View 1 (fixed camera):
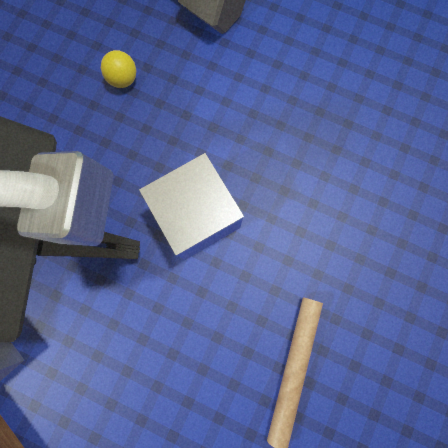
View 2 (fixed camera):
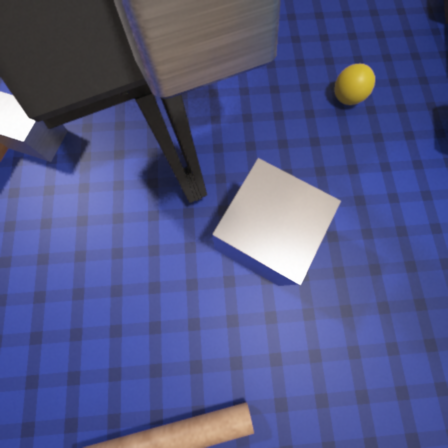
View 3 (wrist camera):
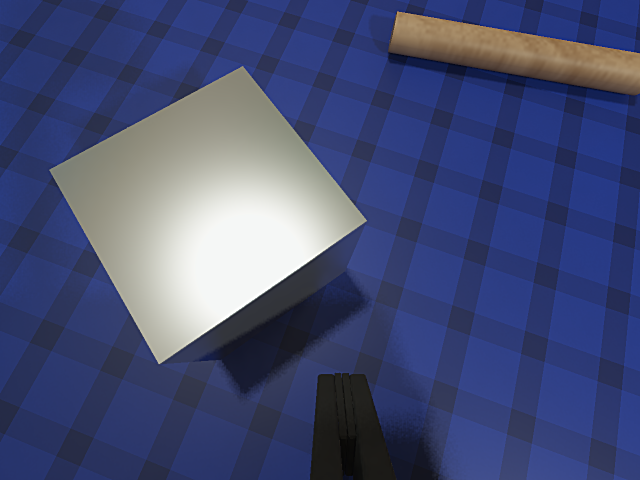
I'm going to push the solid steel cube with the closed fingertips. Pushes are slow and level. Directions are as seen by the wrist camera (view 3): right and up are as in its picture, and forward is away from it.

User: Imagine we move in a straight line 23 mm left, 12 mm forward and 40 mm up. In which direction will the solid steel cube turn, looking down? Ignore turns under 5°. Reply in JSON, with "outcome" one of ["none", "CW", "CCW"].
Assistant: {"outcome": "CCW"}
